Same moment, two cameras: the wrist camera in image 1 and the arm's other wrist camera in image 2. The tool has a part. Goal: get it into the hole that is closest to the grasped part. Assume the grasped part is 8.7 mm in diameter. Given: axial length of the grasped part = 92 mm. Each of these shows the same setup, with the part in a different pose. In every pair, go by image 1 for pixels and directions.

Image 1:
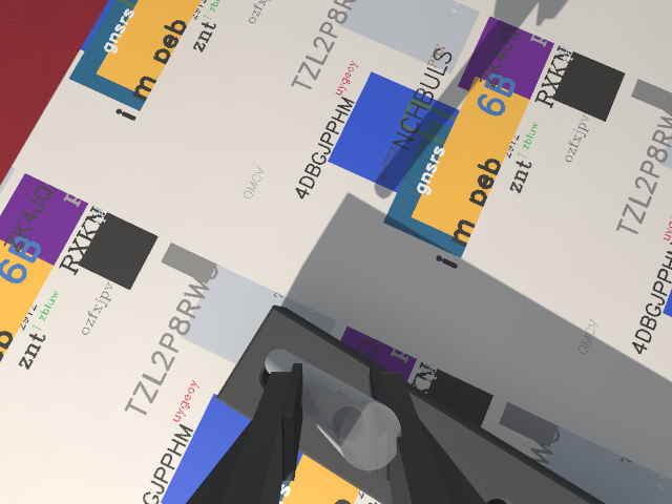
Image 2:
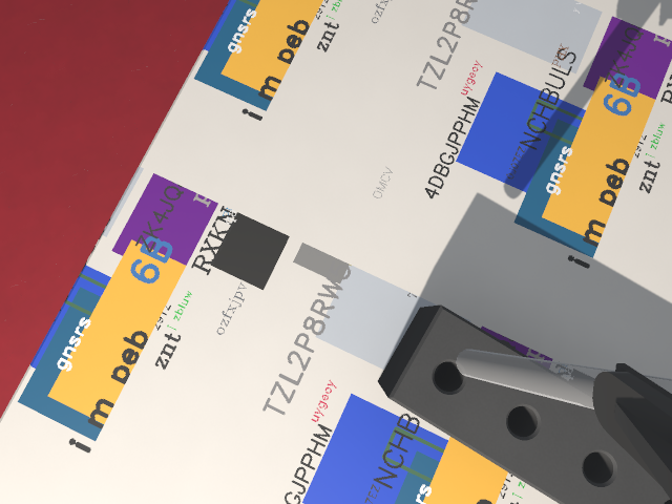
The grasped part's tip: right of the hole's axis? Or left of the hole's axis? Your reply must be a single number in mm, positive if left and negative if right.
-2.3
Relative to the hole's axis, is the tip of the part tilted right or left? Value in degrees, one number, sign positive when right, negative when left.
-15
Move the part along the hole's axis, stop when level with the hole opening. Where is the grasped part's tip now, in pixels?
[283, 358]

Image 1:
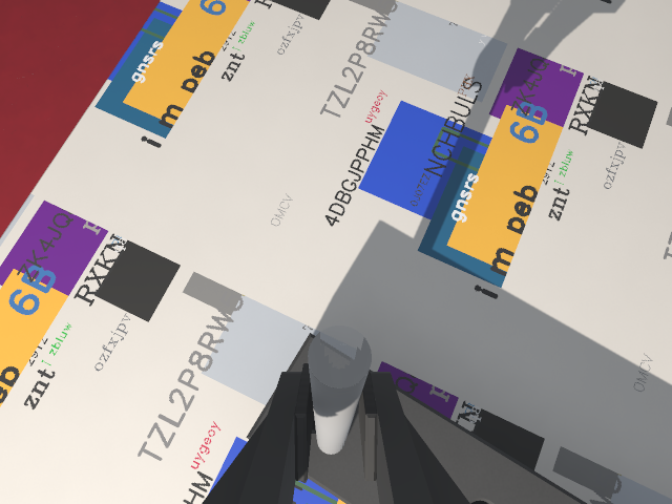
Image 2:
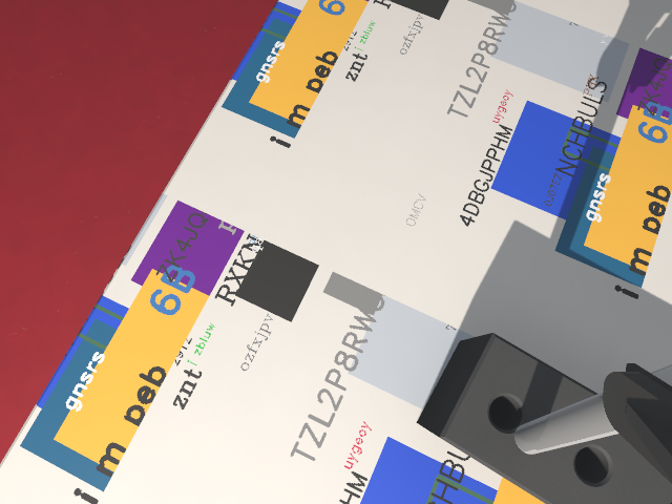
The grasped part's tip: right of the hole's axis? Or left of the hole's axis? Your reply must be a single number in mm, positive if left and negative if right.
-5.2
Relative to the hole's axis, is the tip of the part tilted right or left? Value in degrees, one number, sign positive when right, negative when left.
-1
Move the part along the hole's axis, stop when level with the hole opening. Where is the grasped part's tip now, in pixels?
[331, 438]
